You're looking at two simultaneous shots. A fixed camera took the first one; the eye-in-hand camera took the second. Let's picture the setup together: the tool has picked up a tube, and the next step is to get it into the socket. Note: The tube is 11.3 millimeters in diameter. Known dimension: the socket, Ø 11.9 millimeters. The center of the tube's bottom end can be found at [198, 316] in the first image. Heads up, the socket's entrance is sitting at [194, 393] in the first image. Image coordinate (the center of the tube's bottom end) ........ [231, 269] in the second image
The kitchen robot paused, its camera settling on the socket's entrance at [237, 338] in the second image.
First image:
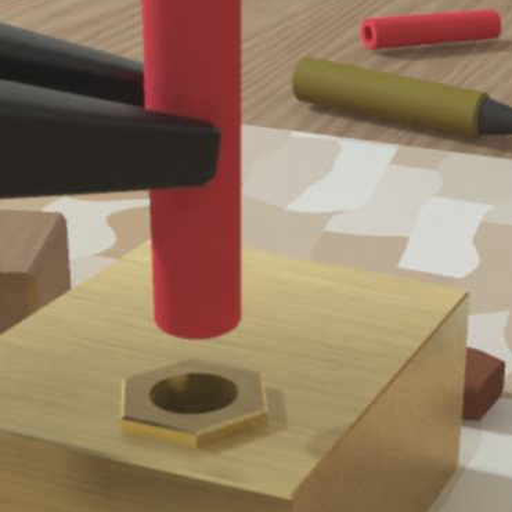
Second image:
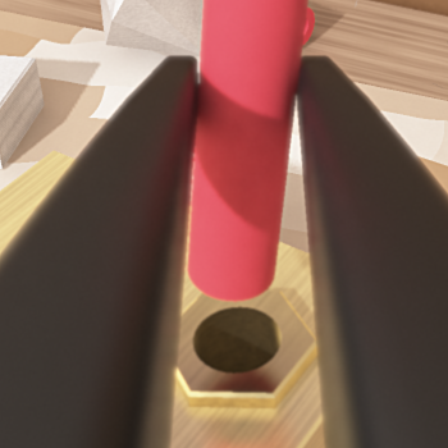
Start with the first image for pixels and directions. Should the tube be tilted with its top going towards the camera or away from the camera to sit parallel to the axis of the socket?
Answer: away
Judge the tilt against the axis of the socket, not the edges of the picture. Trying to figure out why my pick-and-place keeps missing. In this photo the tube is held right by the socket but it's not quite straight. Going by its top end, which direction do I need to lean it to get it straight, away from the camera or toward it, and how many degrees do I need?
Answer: Away from the camera, 7°
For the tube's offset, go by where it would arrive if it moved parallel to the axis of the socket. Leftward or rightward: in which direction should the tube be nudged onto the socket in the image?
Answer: Leftward
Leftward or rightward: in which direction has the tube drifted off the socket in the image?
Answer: Rightward
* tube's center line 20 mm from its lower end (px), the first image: [195, 186]
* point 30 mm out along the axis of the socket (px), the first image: [189, 191]
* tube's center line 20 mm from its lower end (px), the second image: [242, 144]
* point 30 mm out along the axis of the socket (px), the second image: [222, 159]
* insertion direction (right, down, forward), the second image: [0.05, 0.85, 0.53]
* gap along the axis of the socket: 11.8 mm
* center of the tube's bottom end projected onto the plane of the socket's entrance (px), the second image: [236, 334]
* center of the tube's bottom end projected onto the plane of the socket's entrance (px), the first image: [199, 392]
